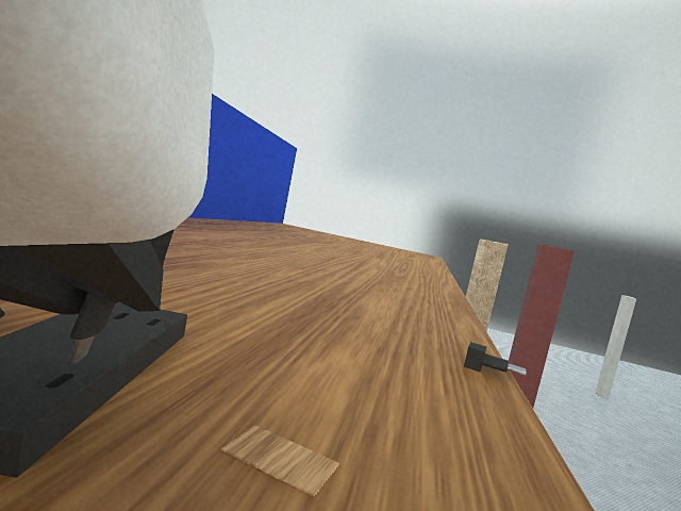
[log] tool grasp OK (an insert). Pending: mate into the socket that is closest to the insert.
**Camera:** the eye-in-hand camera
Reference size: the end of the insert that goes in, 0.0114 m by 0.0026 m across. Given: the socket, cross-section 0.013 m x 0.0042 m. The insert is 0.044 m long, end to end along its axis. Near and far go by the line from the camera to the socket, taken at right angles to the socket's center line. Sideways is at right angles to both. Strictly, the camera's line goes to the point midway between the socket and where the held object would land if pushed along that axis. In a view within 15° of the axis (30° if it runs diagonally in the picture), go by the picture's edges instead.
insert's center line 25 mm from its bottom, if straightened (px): (85,296)
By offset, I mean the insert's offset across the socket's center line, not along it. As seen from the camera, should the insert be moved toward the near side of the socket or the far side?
near
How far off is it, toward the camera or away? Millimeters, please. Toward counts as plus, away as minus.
-3 mm
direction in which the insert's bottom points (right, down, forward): [-0.43, 0.90, 0.09]
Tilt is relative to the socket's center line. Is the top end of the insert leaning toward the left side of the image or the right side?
Right side
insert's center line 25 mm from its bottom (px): (100,301)
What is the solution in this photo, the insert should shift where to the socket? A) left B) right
A
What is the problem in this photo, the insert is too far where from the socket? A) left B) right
B
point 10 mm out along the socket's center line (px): (63,355)
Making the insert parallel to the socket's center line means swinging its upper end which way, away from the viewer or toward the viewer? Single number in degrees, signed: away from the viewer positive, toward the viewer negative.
7.4
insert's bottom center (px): (76,359)
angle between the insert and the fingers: 65.0 degrees
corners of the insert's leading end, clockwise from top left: (65,363), (81,352), (87,355), (72,365)
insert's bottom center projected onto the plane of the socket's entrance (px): (74,376)
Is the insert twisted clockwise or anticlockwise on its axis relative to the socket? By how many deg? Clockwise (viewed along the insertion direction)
anticlockwise, 3.7 degrees
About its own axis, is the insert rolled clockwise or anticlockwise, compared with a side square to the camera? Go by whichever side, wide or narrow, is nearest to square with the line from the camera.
clockwise
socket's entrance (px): (60,380)
